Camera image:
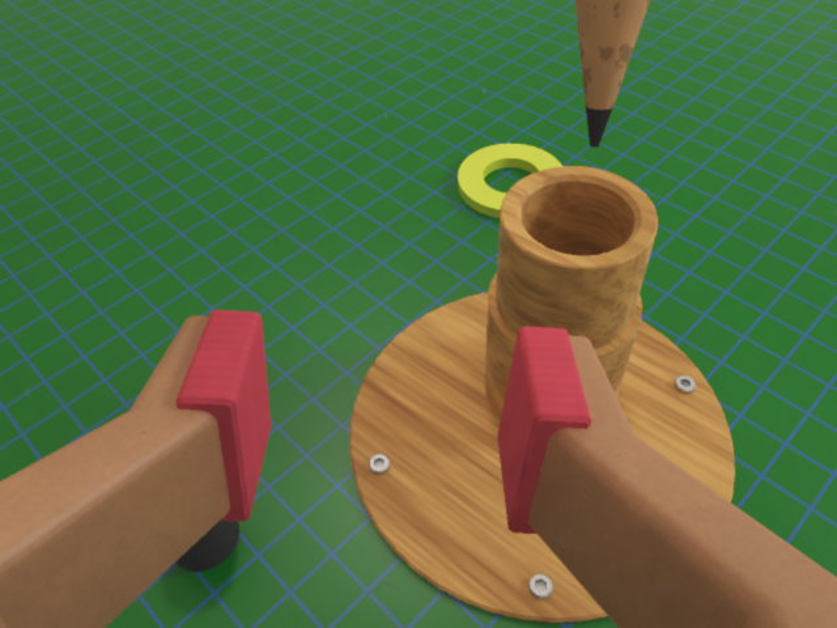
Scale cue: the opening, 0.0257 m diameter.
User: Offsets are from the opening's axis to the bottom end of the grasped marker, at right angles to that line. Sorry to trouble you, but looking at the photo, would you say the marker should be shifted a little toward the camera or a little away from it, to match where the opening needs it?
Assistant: toward
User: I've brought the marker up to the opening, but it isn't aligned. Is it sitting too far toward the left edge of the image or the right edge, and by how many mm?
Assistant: The right edge, 1.1 mm
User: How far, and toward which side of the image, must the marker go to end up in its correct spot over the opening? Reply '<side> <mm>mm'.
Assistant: left 1.1mm
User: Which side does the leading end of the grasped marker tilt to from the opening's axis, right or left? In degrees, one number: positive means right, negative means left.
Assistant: 2.6
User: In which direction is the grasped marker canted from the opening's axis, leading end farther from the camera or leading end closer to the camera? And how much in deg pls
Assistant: 18.5 degrees closer
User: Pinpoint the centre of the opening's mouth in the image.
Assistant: (578, 212)
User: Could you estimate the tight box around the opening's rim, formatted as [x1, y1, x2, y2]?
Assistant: [521, 177, 635, 251]
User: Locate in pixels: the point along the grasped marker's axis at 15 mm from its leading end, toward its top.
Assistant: (603, 73)
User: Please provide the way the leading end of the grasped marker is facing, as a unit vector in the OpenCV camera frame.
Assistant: [0.01, 0.86, 0.51]
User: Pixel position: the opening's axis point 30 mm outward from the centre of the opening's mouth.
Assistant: (597, 94)
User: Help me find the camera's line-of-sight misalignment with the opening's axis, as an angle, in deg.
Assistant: 49.7
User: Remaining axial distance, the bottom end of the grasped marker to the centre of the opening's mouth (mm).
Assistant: 15.4 mm
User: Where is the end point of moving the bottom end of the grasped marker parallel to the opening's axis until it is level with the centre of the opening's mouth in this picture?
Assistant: (584, 202)
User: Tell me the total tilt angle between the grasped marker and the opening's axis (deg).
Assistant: 18.7
